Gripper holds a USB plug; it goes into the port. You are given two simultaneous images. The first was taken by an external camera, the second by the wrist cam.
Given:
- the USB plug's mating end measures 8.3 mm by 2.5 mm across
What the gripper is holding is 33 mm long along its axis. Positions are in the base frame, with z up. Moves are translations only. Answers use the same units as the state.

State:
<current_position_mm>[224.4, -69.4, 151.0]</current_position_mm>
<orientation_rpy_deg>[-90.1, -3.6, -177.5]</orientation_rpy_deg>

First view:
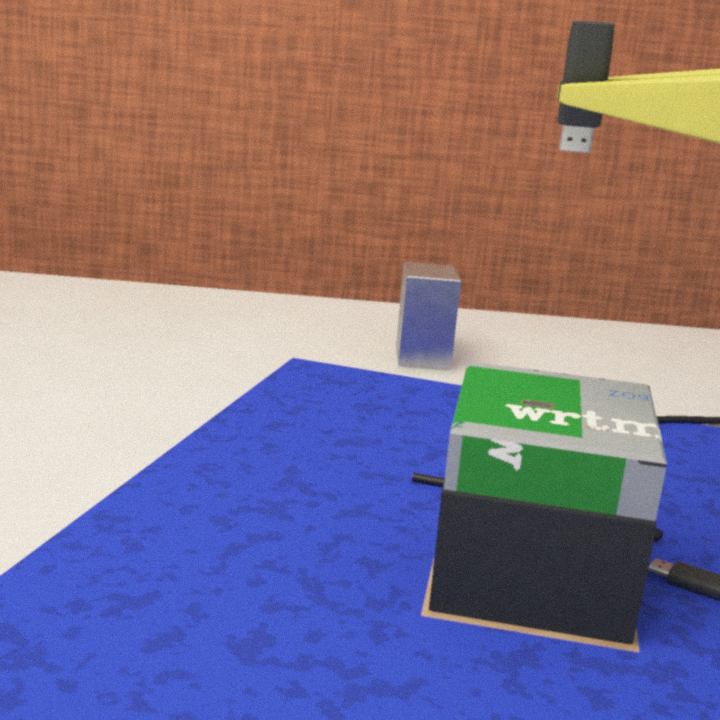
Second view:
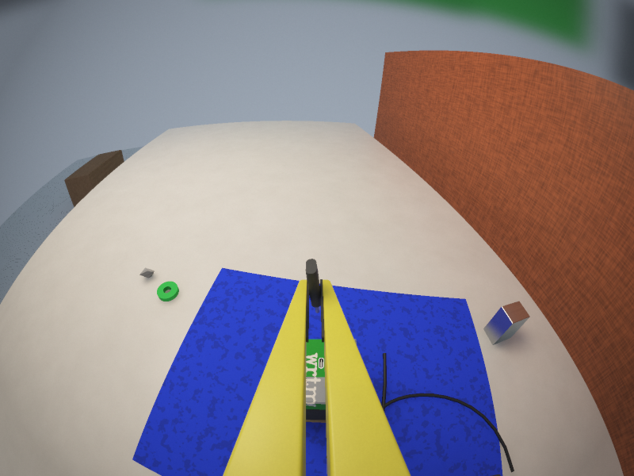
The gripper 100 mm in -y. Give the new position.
[224.4, -169.4, 151.0]
